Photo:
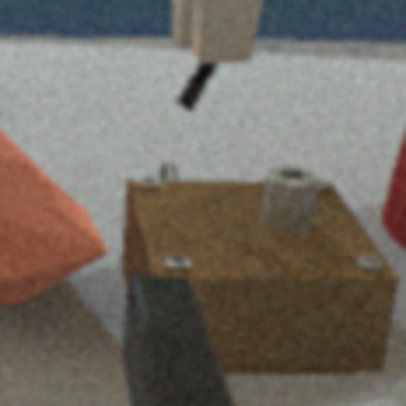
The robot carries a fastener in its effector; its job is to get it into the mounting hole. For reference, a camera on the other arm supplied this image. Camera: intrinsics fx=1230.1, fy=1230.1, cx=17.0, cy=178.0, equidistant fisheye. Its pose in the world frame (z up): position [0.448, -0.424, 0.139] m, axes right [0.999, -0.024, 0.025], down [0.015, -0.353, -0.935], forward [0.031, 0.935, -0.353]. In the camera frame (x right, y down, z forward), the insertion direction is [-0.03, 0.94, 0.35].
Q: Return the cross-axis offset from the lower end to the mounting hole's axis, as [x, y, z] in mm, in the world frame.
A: [24.3, -22.7, 0.0]

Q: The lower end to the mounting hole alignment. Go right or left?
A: right

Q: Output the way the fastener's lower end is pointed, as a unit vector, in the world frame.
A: [-0.48, -0.10, -0.87]

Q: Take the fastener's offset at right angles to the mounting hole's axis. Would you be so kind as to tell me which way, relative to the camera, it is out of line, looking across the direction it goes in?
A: Away from the camera

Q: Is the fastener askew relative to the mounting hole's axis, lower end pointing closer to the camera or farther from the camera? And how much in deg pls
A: Unclear from this view: probably between 30° closer and 5° farther. I'd look again from closer, or from another side.

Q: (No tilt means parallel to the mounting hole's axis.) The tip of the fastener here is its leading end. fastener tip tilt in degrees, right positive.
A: -27

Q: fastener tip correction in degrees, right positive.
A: 27

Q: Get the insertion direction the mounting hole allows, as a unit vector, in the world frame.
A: [0.00, 0.00, -1.00]
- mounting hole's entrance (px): (292, 174)
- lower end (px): (183, 107)
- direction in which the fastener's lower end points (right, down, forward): [-0.50, 0.84, 0.20]
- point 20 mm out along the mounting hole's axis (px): (300, 95)
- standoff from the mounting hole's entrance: 9.4 mm
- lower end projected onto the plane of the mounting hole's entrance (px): (180, 142)
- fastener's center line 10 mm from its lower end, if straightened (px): (185, 69)
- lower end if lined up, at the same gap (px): (296, 137)
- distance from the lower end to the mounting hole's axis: 33.2 mm
